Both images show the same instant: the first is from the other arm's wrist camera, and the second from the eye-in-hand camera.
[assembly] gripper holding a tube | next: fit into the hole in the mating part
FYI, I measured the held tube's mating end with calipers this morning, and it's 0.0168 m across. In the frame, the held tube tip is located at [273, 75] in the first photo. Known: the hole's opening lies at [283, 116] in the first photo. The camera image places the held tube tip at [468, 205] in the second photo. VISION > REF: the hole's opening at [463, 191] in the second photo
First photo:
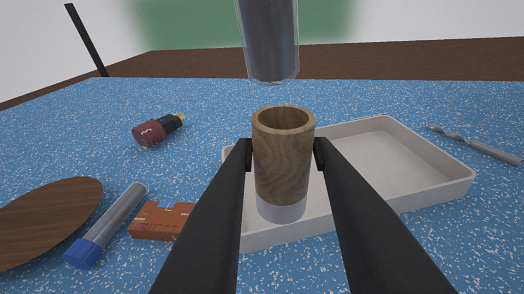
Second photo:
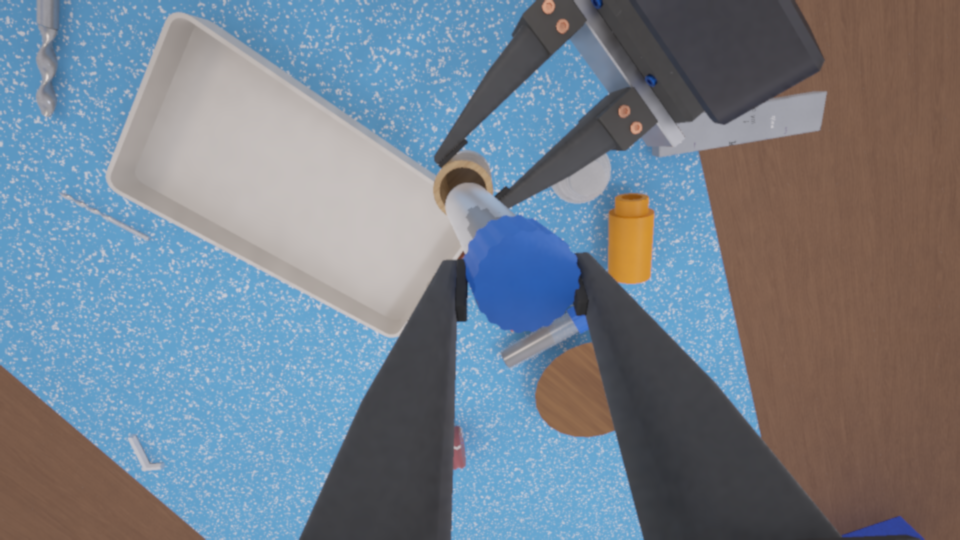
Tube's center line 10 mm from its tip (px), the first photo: [270, 43]
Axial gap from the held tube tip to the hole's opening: 0.016 m
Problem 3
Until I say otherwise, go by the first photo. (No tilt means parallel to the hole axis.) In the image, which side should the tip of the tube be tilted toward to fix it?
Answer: Left
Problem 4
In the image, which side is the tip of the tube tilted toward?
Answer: Right
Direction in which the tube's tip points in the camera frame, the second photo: [-0.19, -0.33, 0.93]
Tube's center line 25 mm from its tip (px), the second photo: [480, 221]
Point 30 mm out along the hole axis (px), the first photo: [285, 25]
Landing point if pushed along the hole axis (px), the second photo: [469, 197]
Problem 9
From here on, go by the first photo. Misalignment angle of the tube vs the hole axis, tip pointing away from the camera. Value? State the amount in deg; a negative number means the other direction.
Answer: 9
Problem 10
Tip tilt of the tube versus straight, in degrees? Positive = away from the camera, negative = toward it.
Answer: +9°
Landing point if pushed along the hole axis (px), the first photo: [273, 117]
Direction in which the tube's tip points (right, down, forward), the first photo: [0.13, 0.74, 0.66]
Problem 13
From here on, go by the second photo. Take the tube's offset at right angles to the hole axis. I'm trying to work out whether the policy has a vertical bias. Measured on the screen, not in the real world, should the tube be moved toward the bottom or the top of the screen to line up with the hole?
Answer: Top
